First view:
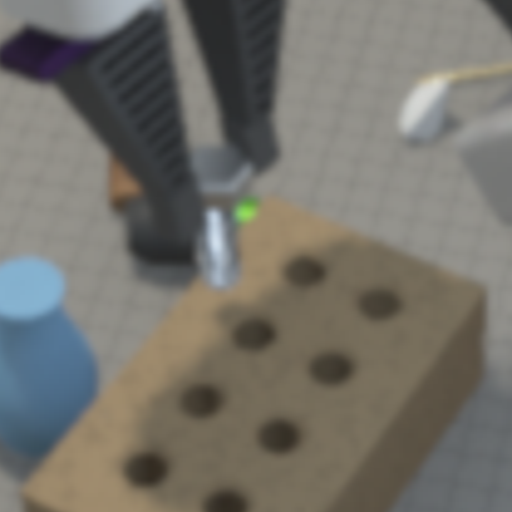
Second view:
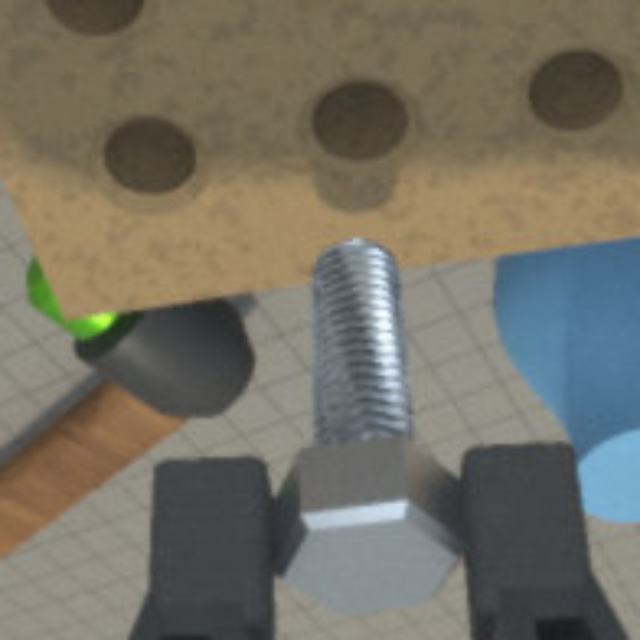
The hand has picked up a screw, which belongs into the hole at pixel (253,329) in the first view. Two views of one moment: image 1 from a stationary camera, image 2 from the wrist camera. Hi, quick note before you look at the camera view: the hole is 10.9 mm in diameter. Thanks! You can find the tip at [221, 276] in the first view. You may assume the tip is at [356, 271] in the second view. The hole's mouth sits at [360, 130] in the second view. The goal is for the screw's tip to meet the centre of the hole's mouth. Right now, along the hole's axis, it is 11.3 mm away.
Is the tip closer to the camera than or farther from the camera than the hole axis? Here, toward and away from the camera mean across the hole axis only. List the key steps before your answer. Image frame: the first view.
The first view: tip at [221, 276], hole at [253, 329]
The second view: tip at [356, 271], hole at [360, 130]
Let g be the gap along the axis, d the offset away from the first view's camera, and s the offset to the right in the first view
s ≈ -7.4 mm
In the first view it looks 13.5 mm out along the axis: 0.66 g + 0.75 d + 0.01 s = 13.5
In the second view it looks -1.2 mm across the axis (right is positive): -0.76 d - 0.65 s = -1.2
Solving: g = 11.6 mm, d = 7.9 mm
=> Farther

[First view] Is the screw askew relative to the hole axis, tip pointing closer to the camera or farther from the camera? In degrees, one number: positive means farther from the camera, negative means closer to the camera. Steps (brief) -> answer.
If it were straight, the screw would be seen about 43° from end-on
It's seen about 43° from end-on
Its rear end leans 43 - 43 = 0°
=> 0
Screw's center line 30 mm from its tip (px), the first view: [216, 191]
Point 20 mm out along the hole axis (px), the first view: [251, 275]
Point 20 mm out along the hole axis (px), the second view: [366, 245]
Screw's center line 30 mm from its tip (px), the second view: [365, 485]
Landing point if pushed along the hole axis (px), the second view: [353, 207]
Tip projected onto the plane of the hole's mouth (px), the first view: [222, 307]
